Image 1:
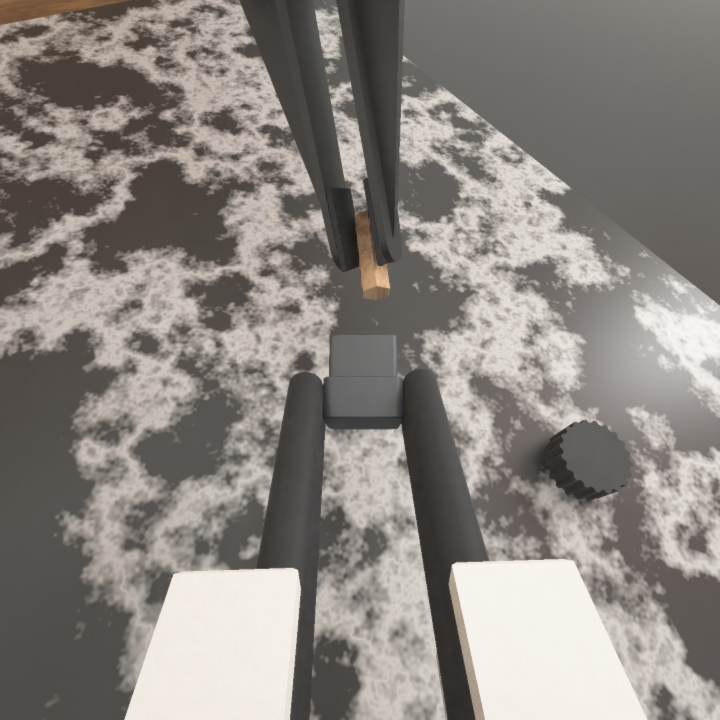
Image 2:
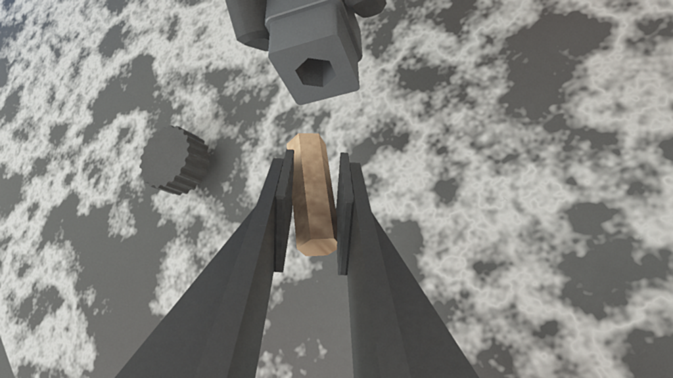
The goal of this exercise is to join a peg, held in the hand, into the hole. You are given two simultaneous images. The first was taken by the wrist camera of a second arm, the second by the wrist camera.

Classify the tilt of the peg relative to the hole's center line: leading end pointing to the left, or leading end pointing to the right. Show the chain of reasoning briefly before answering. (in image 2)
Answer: Leading end at (306, 144)
20 mm back along its center line: (314, 211)
If it were straight, that would be at (305, 212)
The difference has a component of 9.2 px to the right
At about 4.28 px/mm, that's 9.2 / 4.28 = 2.1 mm
Its back end leans asin(2.1 / 20) = 6° that way, so its leading end points to the left
So: left
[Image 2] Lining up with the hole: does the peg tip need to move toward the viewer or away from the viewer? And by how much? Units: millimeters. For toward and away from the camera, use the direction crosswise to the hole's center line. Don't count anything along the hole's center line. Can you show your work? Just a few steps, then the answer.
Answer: Image 2: leading end at (306, 144), hole at (315, 73)
Image 1: leading end at (376, 293), hole at (363, 346)
Let g be the gap along the axis, d the offset away from image 2's camera, and s the offset to the right in image 2
s ≈ -2.4 mm
In image 2 it looks 17.8 mm out along the axis: 0.69 g + 0.72 d + 0.01 s = 17.8
In image 1 it looks 17.5 mm out along the axis: 0.95 g - 0.29 d - 0.12 s = 17.5
Solving: g = 19.9 mm, d = 5.7 mm
So: toward, 5.7 mm
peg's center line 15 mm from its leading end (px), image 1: (371, 253)
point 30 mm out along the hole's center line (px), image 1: (363, 259)
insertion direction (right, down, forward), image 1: [0.00, 0.96, -0.28]
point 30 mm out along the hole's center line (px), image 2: (316, 164)
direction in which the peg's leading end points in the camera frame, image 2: [-0.13, -0.84, 0.52]
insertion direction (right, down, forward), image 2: [-0.03, -0.85, 0.52]
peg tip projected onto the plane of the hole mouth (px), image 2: (307, 87)
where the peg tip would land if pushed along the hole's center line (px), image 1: (376, 350)
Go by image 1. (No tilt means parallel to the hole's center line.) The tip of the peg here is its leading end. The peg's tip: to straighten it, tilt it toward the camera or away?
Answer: Away, by 2°.
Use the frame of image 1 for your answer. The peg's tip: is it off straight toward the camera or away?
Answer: Toward, by 2°.
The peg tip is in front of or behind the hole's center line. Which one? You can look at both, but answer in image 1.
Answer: behind
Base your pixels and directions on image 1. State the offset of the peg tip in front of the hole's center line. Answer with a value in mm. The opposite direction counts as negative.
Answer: -4.3
